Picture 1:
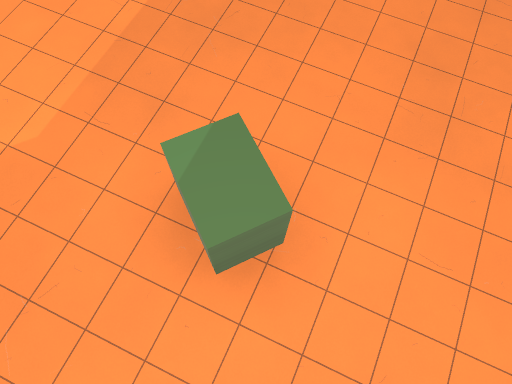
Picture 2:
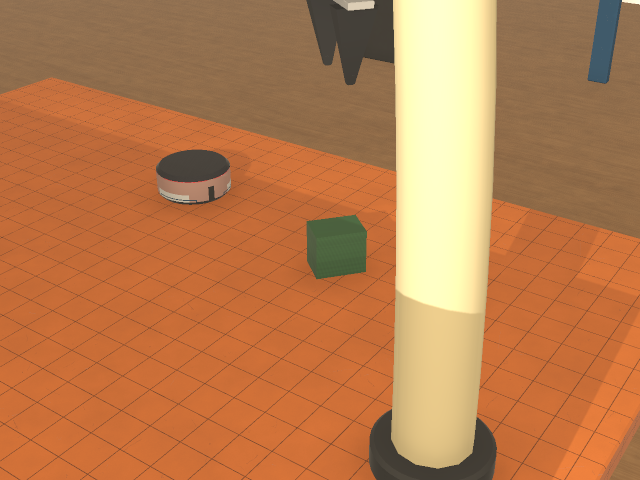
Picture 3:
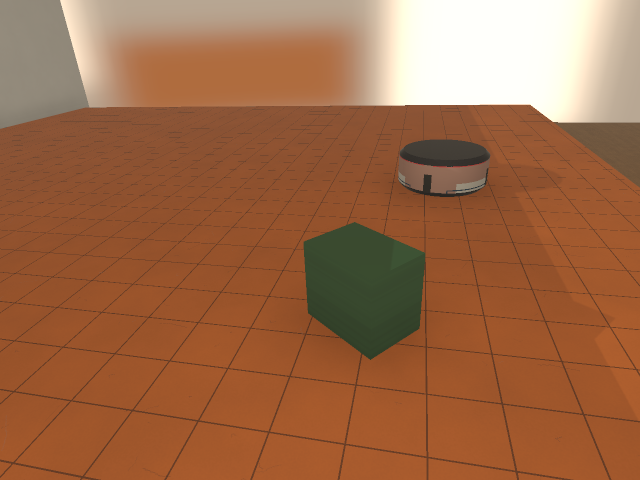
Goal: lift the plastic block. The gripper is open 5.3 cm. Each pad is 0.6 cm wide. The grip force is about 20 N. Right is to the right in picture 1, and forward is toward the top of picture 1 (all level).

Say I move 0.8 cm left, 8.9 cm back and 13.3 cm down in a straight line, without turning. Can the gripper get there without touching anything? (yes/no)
yes
